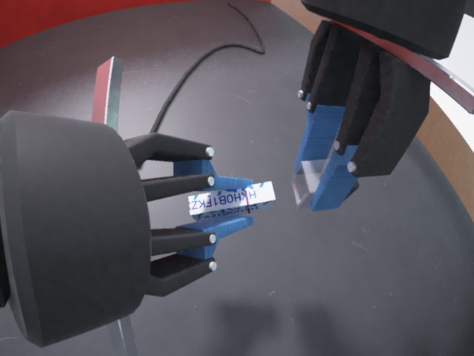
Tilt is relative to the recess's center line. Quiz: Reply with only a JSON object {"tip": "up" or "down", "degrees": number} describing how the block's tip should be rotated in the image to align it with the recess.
{"tip": "down", "degrees": 4}
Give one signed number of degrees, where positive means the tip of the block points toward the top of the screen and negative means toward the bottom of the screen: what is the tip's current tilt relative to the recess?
4
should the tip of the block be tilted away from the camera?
yes
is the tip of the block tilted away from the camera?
no
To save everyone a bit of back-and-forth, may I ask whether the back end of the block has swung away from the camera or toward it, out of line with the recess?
Away
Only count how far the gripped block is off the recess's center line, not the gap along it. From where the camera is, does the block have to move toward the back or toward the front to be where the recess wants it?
front
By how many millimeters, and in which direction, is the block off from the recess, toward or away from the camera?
8.9 mm away from the camera
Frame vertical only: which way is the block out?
Toward the bottom
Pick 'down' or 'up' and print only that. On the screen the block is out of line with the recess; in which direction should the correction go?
up
